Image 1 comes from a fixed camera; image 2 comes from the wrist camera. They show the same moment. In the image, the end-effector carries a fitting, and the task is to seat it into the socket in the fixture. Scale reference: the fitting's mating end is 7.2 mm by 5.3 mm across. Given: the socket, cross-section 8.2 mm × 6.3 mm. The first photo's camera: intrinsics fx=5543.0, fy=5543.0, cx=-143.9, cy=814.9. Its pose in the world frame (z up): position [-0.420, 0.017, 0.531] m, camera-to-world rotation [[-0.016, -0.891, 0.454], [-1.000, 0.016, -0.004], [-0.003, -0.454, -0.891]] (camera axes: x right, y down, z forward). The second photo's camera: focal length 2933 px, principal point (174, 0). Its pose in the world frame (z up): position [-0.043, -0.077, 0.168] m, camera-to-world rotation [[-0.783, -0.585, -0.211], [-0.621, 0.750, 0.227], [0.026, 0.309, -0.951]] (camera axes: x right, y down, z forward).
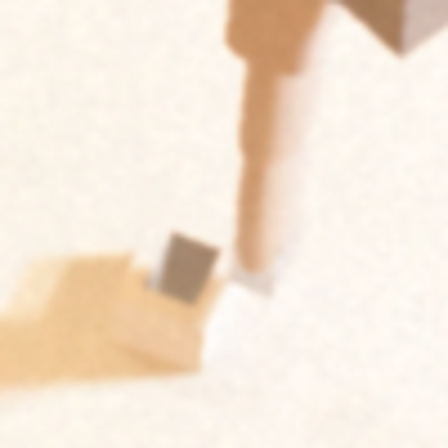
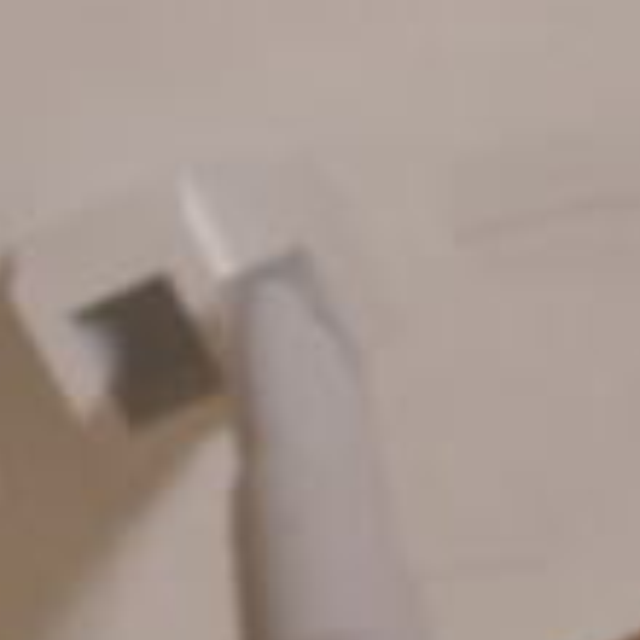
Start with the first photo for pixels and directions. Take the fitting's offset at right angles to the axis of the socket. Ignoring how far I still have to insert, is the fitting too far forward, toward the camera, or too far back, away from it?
It's too far forward.
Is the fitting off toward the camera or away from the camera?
toward the camera
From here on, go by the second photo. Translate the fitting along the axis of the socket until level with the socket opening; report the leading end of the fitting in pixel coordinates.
(283, 277)
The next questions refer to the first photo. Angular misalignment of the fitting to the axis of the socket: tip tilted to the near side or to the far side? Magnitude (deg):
0 degrees
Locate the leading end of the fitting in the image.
(263, 267)
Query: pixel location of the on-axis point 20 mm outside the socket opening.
(192, 167)
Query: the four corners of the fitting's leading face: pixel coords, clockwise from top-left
(253, 233), (298, 251), (272, 301), (227, 284)
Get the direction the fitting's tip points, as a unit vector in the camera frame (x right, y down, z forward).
[0.00, 0.45, 0.89]
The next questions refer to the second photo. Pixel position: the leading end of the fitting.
(289, 313)
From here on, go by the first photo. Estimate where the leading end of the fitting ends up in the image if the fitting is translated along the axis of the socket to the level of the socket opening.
(260, 292)
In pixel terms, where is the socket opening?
(183, 268)
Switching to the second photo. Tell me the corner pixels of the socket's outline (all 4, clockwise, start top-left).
(67, 315), (166, 269), (229, 387), (131, 432)
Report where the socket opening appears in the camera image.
(148, 352)
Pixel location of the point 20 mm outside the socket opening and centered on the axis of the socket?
(155, 518)
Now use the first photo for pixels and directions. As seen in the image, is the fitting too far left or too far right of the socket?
Too far right
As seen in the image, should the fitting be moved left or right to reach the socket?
Left
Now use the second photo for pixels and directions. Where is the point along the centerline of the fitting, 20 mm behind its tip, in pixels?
(314, 481)
